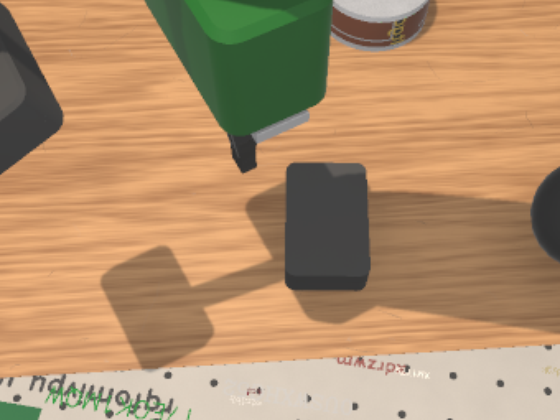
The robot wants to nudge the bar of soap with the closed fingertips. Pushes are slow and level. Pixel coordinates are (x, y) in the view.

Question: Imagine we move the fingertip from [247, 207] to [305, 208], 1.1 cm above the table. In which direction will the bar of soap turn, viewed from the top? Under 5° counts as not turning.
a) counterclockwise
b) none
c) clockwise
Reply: c
